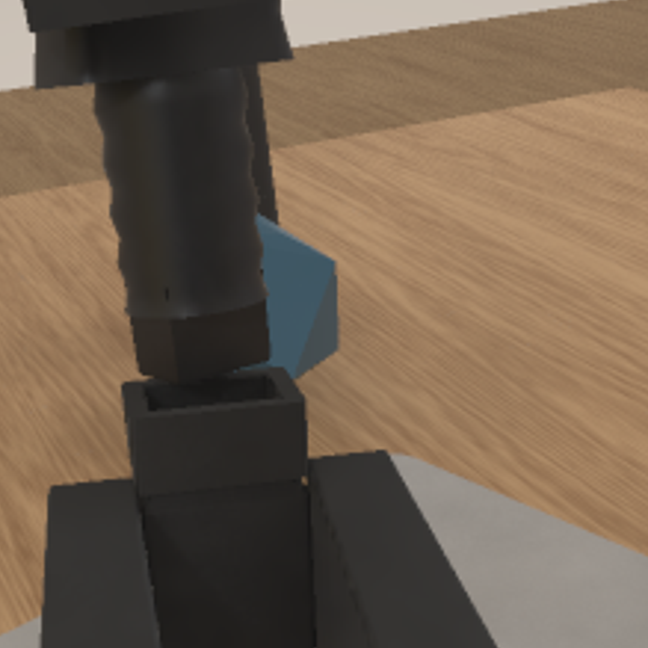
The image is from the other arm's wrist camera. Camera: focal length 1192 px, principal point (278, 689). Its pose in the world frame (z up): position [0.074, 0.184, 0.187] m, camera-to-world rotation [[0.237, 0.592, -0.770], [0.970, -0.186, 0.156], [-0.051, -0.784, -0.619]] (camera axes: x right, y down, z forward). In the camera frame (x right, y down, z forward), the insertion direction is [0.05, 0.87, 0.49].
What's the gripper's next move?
Swing the held part's tail end 3° to the right, pivoting on its tip. Turn it 27° clockwise, as seen from its tail end. Move the held part 2.4 mm toward the viewer. Then slide it straight in.

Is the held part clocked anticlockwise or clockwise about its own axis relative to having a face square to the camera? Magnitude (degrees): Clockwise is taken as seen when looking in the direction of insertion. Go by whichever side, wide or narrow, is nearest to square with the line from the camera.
anticlockwise, 32°

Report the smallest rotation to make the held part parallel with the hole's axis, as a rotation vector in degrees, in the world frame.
[-2, 2, 0]

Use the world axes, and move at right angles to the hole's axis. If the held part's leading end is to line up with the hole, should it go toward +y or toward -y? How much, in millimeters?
-y, 0.1 mm

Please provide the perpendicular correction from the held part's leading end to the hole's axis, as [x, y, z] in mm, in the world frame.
[2.4, -0.1, 0.4]
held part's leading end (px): (205, 368)
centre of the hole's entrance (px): (210, 391)
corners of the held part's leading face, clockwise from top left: (142, 375), (227, 352), (268, 361), (180, 385)
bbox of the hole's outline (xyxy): [143, 373, 280, 410]
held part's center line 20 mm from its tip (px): (171, 106)
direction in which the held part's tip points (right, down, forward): [0.10, 0.88, 0.47]
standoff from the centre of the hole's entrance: 1.3 mm
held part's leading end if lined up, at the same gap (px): (208, 375)
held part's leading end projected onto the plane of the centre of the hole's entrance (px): (206, 383)
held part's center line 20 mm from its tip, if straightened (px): (183, 105)
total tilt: 3°
